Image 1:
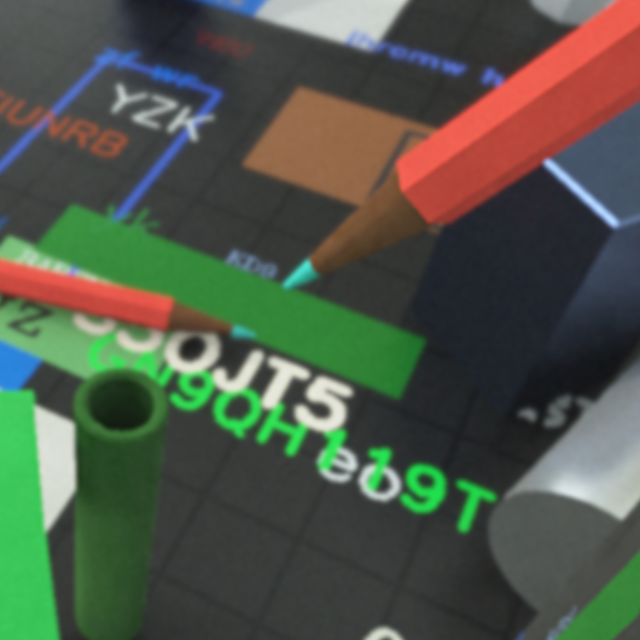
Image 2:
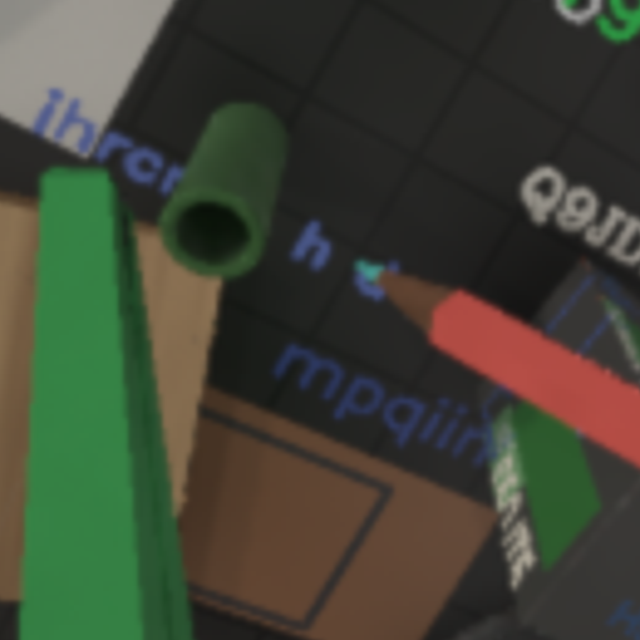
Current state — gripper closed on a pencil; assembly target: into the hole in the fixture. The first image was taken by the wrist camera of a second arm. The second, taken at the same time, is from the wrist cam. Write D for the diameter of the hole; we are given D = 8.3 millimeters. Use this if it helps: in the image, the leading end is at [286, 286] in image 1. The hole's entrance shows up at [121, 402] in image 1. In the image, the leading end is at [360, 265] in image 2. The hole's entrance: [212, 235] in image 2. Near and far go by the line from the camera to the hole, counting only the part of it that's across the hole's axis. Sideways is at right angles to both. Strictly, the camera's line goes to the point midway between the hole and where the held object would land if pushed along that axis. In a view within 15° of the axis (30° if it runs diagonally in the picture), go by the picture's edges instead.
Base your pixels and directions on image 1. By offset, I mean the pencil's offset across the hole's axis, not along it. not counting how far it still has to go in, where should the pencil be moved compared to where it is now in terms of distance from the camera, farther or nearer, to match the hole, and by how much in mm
nearer, 5.0 mm
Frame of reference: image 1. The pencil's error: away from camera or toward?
Away from the camera.
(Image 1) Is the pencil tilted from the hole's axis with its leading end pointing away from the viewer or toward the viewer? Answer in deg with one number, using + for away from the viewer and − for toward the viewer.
0.7
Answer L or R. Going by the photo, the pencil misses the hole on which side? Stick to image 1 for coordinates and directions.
R
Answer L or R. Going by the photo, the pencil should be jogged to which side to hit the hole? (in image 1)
L
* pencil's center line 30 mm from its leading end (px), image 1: [534, 116]
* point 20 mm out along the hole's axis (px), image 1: [128, 288]
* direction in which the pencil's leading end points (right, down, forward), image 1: [-0.56, 0.42, 0.71]
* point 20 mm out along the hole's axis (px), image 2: [195, 280]
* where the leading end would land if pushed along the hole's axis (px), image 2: [361, 225]
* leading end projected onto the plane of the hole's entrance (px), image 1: [260, 391]
